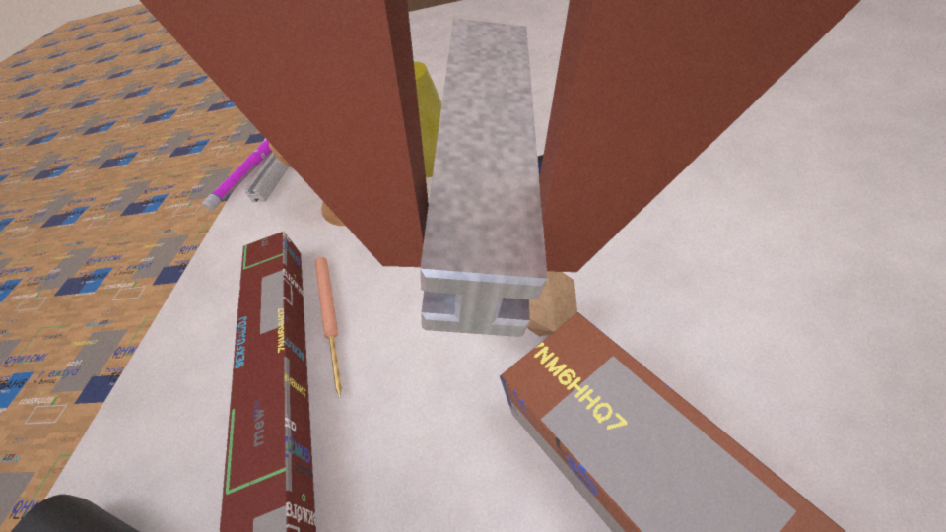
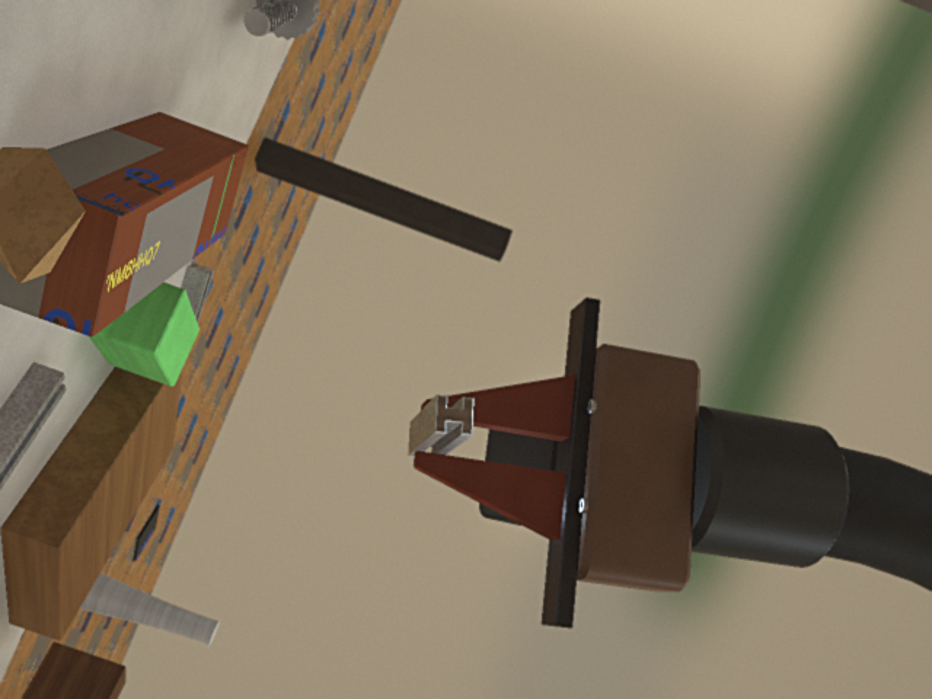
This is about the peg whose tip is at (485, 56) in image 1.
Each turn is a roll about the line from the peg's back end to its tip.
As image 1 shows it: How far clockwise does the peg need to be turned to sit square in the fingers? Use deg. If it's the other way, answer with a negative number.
-5
